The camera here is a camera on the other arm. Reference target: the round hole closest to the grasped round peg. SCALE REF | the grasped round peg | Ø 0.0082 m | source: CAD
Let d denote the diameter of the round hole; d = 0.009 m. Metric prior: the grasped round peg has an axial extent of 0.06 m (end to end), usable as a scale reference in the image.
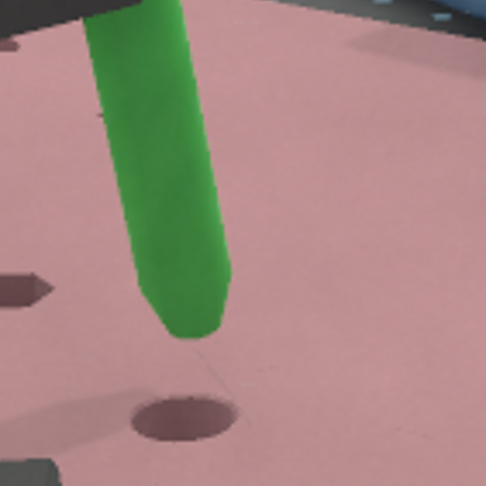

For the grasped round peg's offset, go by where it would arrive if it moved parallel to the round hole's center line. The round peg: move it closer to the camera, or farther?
Closer
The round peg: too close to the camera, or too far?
Too far
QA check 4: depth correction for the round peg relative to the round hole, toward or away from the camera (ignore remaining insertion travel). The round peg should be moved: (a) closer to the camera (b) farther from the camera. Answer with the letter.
a
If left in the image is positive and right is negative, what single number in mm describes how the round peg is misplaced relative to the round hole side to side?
-1.5 mm
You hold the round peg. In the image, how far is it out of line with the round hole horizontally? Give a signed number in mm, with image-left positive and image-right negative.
-1.5 mm
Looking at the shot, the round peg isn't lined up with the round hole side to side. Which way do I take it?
Left
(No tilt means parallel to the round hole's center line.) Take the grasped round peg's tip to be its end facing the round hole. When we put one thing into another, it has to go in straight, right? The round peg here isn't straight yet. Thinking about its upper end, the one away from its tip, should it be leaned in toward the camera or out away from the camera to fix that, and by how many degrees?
Out away from the camera, 9 degrees.
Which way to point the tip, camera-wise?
Toward the camera.
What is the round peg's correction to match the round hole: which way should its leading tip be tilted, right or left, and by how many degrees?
Left, 7 degrees
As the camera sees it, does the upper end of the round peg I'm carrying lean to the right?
No
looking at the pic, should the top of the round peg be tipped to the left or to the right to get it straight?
right
